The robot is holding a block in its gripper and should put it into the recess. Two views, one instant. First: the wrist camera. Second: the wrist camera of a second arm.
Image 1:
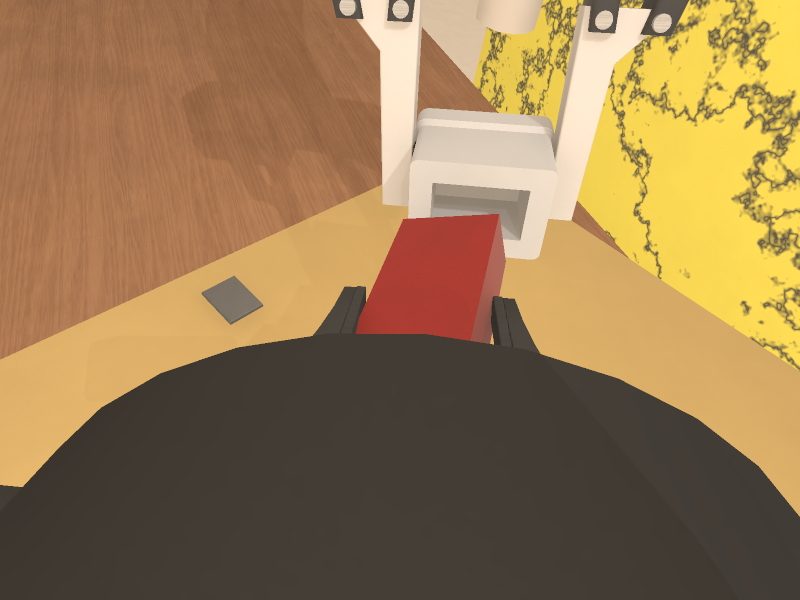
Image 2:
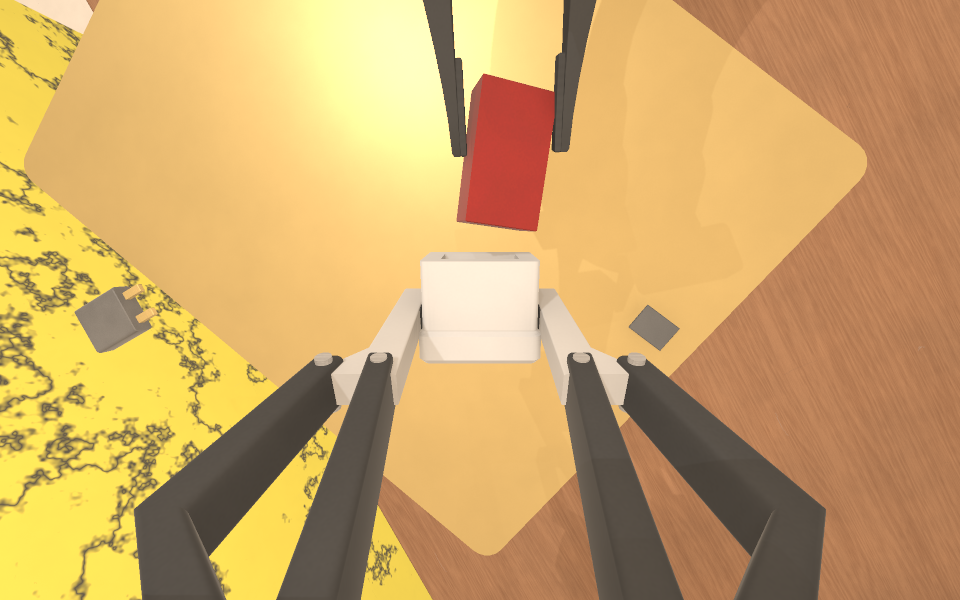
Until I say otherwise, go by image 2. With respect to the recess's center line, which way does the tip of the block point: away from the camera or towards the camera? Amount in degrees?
towards, 4 degrees
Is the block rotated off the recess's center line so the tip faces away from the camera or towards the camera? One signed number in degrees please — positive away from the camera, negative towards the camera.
-4
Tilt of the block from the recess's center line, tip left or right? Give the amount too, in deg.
left, 7 degrees
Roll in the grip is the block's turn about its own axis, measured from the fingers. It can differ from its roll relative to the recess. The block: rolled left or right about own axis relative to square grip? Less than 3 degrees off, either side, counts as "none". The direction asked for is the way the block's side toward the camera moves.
right
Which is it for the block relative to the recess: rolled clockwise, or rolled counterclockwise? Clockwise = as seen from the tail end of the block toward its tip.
counterclockwise
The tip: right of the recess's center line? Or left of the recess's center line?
right
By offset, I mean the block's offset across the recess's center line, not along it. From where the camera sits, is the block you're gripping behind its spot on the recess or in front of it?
Behind
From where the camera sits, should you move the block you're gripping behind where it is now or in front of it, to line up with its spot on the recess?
In front
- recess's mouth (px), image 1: (477, 212)
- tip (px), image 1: (455, 239)
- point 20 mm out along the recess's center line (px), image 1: (476, 250)
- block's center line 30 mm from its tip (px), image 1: (432, 311)
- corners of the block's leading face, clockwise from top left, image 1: (403, 218), (499, 213), (506, 260), (416, 262)
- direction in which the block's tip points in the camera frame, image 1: [0.26, -0.68, 0.68]
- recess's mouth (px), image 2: (480, 256)
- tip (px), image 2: (495, 226)
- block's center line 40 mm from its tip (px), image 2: (510, 117)
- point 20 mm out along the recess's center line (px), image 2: (480, 202)
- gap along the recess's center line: 11.1 mm
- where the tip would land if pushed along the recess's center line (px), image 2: (495, 255)
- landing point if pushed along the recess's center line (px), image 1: (456, 219)
